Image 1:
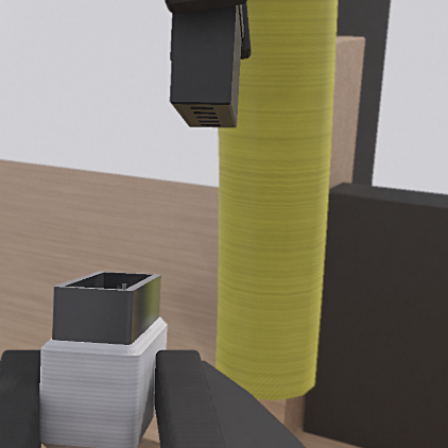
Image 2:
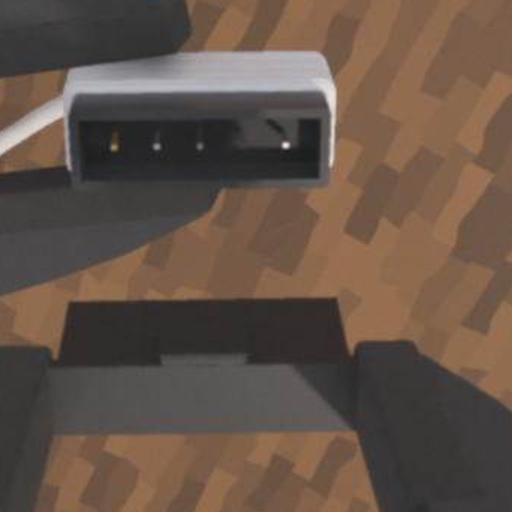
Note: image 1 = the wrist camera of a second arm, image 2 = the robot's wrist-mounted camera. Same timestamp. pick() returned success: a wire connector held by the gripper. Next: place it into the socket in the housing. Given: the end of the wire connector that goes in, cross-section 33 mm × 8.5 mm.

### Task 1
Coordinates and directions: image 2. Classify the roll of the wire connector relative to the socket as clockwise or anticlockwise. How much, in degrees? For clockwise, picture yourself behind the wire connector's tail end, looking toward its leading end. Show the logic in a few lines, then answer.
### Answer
Across its leading end, its midline runs from (70, 330) to (335, 326)
Matched to the socket, that would run from (70, 329) to (335, 326)
So it's rolled about 0°
Answer: 0 degrees

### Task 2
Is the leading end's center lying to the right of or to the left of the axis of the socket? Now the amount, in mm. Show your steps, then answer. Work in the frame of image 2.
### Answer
Leading end at (202, 328), socket at (199, 150)
Gap along the axis ≈ 26.2 mm
Pushed straight in, it lands at (201, 240)
Its miss has a component of 0.3 px to the right
Scale that way ≈ 7.09 px/mm
Offset = 0.3 / 7.09 = 0.0 mm
Answer: 0.0 mm

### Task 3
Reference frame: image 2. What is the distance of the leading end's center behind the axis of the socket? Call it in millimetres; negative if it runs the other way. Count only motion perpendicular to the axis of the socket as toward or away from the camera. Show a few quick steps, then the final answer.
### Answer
Image 2: leading end at (202, 328), socket at (199, 150)
Image 1: leading end at (206, 117), socket at (113, 279)
Let g be the gap along the axis, d the offset away from image 2's camera, and s the offset to the right in image 2
s ≈ 0.0 mm
In image 2 it looks 22.1 mm out along the axis: 0.35 g + 0.94 d = 22.1
In image 1 it looks 26.0 mm out along the axis: 1.0 g - 0.01 d + 0.08 s = 26.0
Solving: g = 26.1 mm, d = 13.8 mm
Answer: 13.8

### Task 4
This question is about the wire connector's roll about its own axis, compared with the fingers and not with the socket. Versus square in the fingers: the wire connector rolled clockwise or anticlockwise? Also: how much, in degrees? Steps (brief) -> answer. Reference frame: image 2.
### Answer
Across its leading end, its midline runs from (70, 330) to (335, 326)
Square in the fingers, that would run from (70, 330) to (335, 326)
So it's rolled about 0°
Answer: 0 degrees
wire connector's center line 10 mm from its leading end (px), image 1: (210, 51)
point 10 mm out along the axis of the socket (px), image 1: (115, 217)
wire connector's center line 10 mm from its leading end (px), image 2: (203, 369)
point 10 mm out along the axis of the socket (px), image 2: (200, 177)
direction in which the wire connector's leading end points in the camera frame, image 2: [0.00, -0.44, 0.90]
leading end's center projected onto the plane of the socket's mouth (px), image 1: (198, 284)
